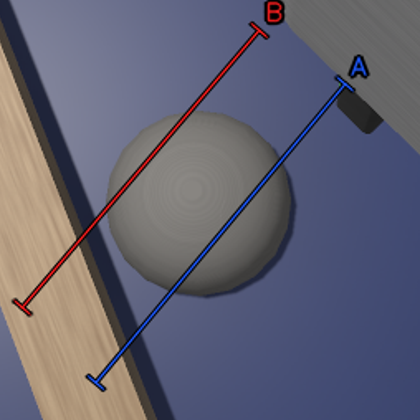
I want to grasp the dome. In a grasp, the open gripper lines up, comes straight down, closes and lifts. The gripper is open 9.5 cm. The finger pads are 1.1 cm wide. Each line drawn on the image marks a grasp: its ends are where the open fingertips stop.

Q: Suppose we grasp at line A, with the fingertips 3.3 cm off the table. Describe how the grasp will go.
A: The fingers miss it, and close on air.
